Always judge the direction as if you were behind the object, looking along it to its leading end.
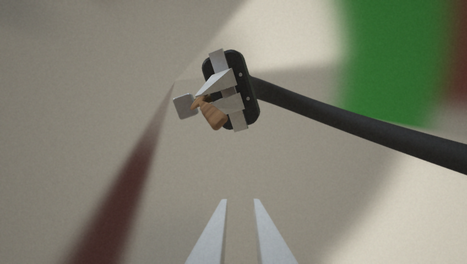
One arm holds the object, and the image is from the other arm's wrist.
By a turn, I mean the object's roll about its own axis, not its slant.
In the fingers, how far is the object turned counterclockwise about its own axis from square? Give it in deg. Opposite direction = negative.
-27
